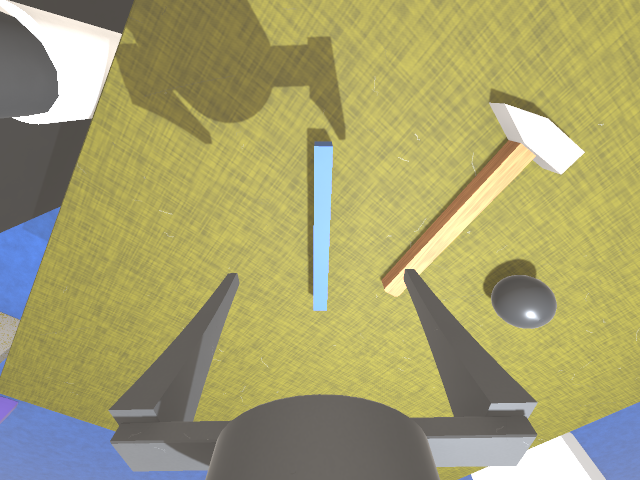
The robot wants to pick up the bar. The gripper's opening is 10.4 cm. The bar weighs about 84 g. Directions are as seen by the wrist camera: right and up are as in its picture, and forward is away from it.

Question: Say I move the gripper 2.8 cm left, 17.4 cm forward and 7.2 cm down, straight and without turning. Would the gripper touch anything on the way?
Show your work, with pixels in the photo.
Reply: Path of the gripper's tip: (320, 275) to (298, 314)
Height above the table: 14.4 cm to 2.7 cm
Nothing is in the way.
Answer: No.

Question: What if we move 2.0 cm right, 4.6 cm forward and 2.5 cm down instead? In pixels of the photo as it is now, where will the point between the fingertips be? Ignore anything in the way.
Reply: (346, 299)

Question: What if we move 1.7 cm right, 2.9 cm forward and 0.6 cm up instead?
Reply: (344, 262)

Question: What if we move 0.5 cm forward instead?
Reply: (320, 274)

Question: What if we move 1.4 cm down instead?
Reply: (320, 297)
